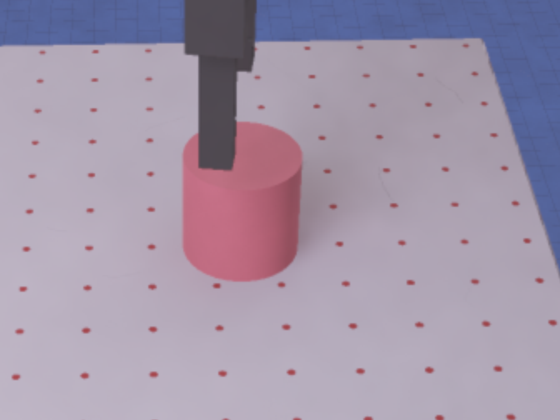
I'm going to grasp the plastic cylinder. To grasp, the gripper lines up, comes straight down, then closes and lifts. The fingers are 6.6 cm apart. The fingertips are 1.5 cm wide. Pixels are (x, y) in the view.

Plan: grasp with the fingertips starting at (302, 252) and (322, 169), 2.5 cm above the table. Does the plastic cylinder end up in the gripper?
No.
